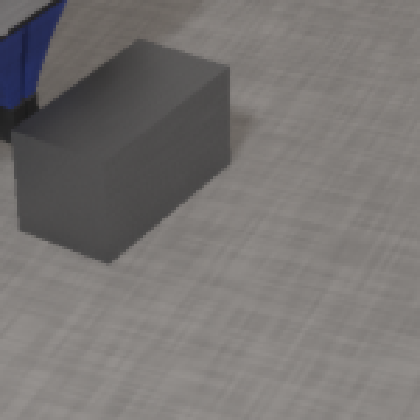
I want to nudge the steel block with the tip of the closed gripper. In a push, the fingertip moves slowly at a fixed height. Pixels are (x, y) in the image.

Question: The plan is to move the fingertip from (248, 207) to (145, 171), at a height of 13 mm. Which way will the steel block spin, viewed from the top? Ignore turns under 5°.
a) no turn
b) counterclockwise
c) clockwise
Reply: a
